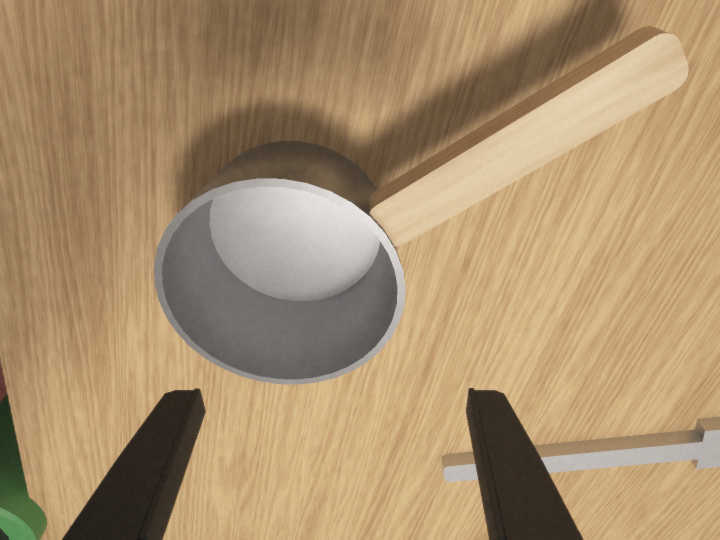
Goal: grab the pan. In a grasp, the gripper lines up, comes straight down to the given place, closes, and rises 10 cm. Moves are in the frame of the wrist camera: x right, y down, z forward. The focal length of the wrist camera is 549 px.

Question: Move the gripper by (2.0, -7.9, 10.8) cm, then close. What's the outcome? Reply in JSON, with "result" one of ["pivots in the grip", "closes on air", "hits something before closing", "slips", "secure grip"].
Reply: {"result": "hits something before closing"}

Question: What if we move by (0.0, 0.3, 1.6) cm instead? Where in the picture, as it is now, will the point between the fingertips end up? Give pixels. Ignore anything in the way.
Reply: (337, 397)

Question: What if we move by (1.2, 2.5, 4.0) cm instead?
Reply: (379, 449)

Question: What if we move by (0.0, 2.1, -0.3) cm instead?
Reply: (333, 495)

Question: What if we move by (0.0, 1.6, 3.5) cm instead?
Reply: (339, 424)
